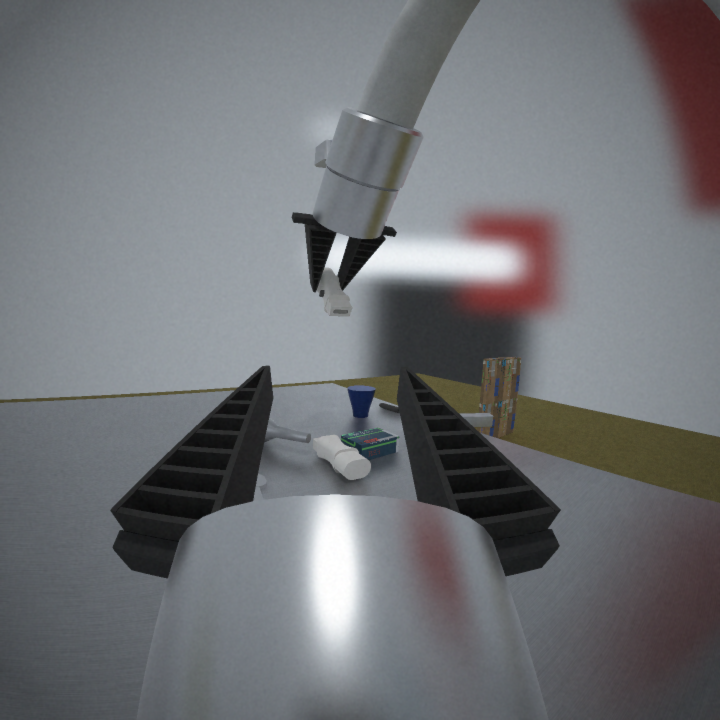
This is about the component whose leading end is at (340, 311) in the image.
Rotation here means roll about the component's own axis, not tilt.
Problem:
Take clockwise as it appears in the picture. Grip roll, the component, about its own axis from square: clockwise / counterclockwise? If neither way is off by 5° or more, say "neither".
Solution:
neither
